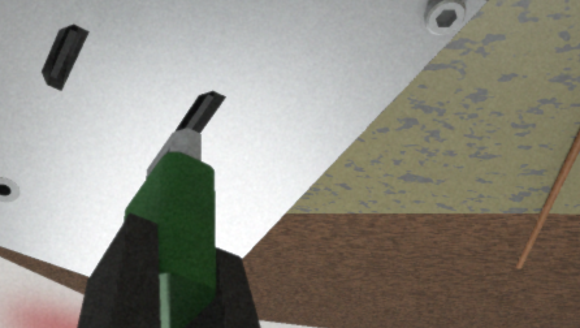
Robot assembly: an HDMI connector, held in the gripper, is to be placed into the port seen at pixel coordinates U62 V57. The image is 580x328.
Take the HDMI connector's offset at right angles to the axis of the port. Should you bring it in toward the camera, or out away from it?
In toward the camera
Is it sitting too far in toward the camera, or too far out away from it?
Too far out away from it
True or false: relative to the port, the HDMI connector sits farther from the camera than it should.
True
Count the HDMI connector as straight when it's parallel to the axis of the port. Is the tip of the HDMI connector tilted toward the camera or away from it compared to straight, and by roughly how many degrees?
Toward the camera, 2°
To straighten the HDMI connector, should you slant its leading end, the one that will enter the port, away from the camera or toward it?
away
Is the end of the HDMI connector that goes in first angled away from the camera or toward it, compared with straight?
toward
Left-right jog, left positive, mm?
21.8 mm
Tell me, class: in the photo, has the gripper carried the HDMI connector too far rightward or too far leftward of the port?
It has carried it too far rightward.
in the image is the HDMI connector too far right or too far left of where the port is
too far right
